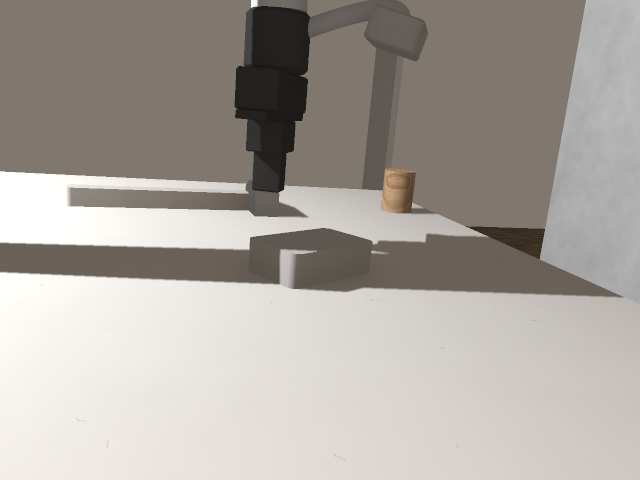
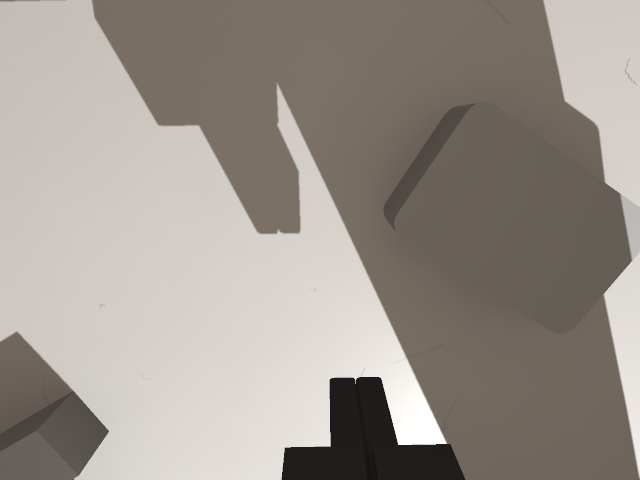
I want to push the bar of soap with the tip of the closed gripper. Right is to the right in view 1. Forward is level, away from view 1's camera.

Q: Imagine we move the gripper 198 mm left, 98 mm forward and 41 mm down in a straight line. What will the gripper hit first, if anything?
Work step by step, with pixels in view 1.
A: Path of the gripper's tip: [268, 190] to [71, 201]
Height above the table: 44 mm to 2 mm
After 190 mm, a finger hits the hammer at [91, 188].
Answer: The hammer
